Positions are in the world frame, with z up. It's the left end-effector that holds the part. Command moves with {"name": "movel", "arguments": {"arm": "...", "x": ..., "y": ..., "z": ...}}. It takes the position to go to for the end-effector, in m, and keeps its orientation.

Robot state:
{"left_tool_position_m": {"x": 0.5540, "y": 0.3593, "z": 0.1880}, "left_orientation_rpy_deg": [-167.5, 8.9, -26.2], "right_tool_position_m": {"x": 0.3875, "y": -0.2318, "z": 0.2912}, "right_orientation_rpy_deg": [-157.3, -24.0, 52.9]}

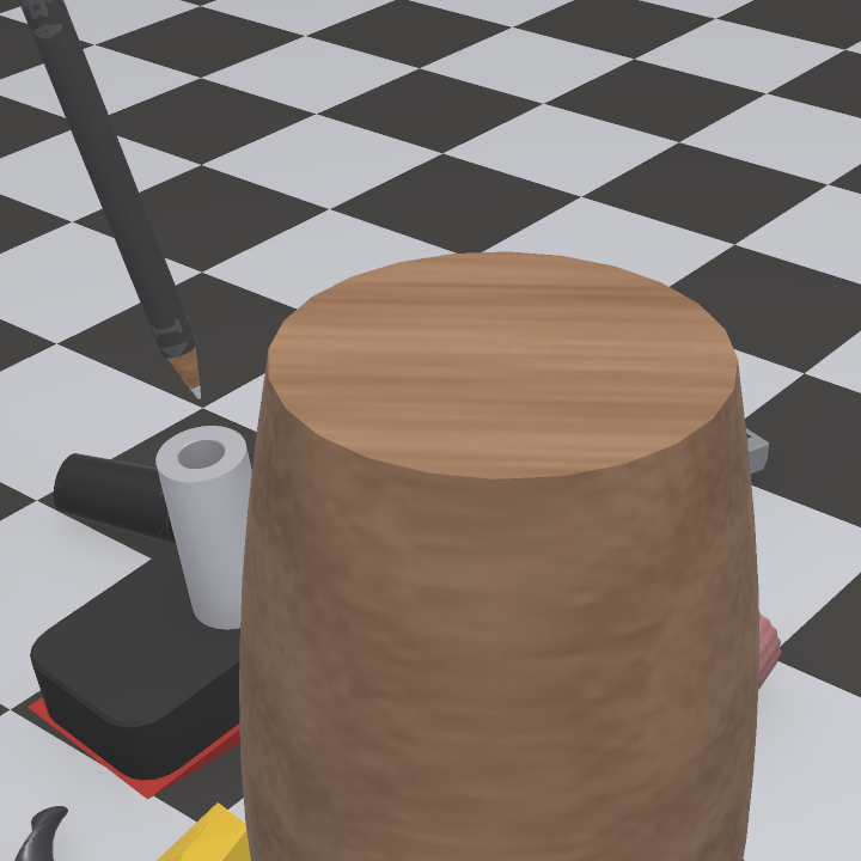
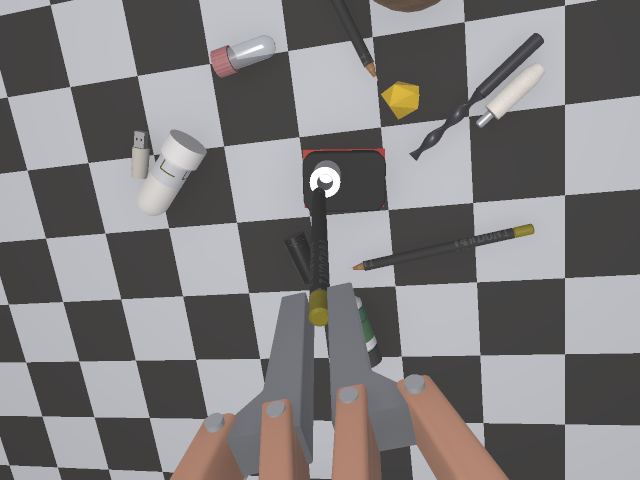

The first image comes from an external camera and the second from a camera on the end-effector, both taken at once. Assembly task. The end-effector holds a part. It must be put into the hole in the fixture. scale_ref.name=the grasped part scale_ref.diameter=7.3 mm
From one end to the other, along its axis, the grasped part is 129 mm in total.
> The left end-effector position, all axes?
{"x": 0.5540, "y": 0.3593, "z": 0.1880}
